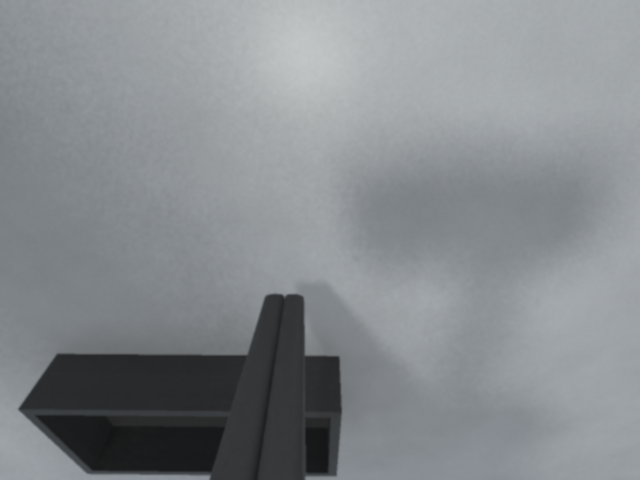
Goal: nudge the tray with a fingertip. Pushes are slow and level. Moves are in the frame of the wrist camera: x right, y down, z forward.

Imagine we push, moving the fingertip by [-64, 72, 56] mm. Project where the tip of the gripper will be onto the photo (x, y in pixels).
[153, 442]

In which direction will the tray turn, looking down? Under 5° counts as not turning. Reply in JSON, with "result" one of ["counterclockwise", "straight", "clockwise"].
{"result": "counterclockwise"}

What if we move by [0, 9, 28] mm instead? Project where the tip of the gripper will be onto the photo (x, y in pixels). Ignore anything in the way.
[293, 313]
